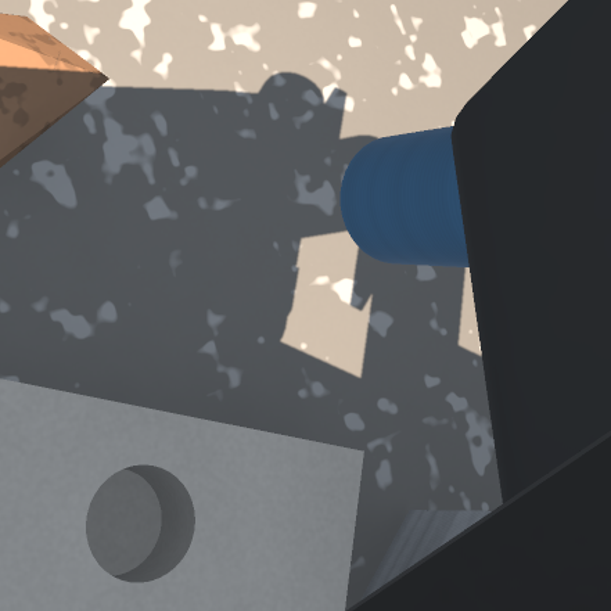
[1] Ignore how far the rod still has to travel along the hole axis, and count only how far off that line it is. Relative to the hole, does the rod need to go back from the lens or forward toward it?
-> Forward toward the lens, 20 mm.
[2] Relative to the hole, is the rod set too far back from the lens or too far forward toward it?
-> Too far back from the lens, 20 mm.
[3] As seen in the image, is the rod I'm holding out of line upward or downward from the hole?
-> upward
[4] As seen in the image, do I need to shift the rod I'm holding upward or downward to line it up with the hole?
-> downward
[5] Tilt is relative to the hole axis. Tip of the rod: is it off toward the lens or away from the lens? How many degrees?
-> Away from the lens, 3°
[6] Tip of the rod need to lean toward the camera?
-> Yes
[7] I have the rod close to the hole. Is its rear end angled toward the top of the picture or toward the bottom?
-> Bottom
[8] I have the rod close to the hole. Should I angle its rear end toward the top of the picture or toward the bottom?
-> Top
